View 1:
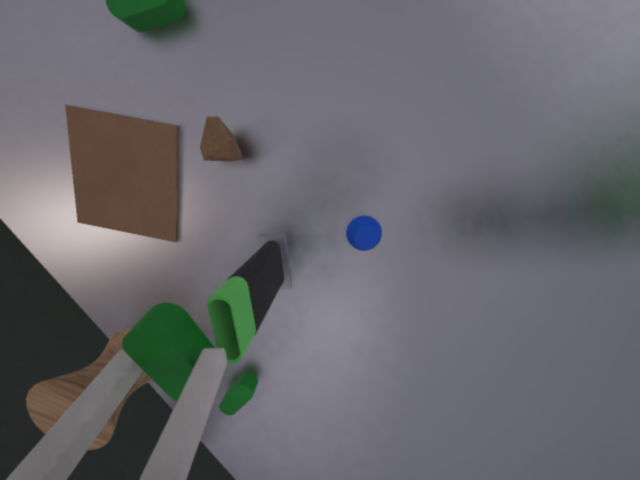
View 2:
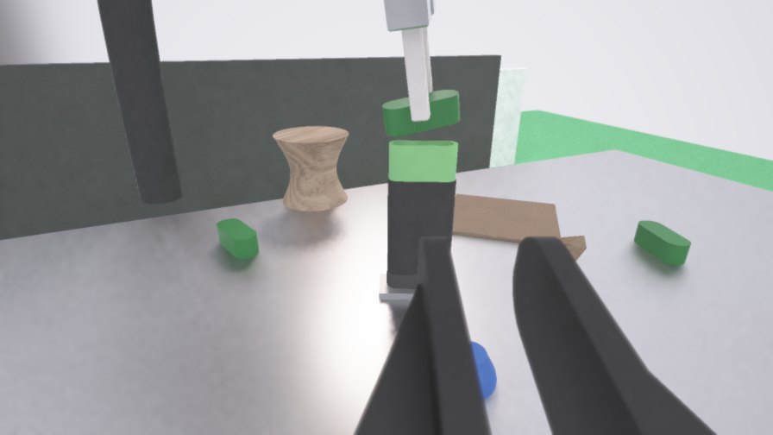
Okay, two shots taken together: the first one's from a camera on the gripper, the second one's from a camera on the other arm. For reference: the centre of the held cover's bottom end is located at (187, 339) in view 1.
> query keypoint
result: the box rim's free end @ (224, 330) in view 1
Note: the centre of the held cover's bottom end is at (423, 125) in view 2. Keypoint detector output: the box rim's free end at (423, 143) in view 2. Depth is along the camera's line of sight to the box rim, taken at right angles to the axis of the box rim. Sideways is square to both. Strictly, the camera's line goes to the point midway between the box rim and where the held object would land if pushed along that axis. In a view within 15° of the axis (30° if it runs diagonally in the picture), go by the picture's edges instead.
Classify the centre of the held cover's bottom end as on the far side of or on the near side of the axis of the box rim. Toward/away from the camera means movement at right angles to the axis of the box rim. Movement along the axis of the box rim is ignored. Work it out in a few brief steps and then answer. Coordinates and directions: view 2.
View 2: leading end at (423, 125), box rim at (423, 143)
View 1: leading end at (187, 339), box rim at (224, 330)
Let g be the gap along the axis, d the offset away from view 2's camera, and s the offset to the right in view 2
s ≈ -0.6 mm
In view 2 it looks 10.4 mm out along the axis: 0.97 g + 0.24 d = 10.4
In view 1 it looks -11.9 mm across the axis (right is positive): -0.79 d - 0.61 s = -11.9
Solving: g = 6.9 mm, d = 15.5 mm
Answer: Far side

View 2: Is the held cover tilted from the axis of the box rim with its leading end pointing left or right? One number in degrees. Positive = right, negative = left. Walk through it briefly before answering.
Leading end at (423, 125)
10 mm back along its center line: (421, 109)
If it were straight, that would be at (423, 109)
The difference has a component of 2.3 px left
At about 1.67 px/mm, that's 2.3 / 1.67 = 1.4 mm
Its back end leans asin(1.4 / 10) = 8° that way, so its leading end points right
Answer: 8

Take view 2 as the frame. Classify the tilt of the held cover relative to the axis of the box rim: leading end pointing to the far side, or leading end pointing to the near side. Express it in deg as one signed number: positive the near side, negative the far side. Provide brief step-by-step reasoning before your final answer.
If it were straight, the held cover would be seen about 79° from end-on
It's seen about 71° from end-on
Its back end leans 79 - 71 = 8° to the near side, so its leading end points to the far side
Answer: -8

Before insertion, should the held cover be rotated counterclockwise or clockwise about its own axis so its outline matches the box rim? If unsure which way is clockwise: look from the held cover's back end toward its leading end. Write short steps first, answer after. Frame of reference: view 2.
Across its leading end, its midline runs from (387, 134) to (458, 117)
Matched to the box rim, that would run from (385, 130) to (461, 120)
So it's rolled about 16° counterclockwise
Answer: Clockwise

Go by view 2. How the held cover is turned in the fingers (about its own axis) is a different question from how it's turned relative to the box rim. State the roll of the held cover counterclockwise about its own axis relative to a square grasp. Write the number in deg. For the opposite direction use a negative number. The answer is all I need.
24
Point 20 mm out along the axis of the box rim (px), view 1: (203, 360)
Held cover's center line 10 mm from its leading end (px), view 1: (177, 357)
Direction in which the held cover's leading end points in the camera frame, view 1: [-0.05, -0.39, 0.92]
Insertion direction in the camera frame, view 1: [0.08, -0.26, 0.96]
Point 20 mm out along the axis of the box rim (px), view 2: (424, 108)
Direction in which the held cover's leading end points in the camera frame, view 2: [0.14, 0.85, 0.50]
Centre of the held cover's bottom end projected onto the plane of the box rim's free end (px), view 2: (422, 137)
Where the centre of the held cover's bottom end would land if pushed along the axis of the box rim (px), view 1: (195, 330)

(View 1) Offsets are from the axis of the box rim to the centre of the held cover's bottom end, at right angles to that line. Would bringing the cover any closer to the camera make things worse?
No
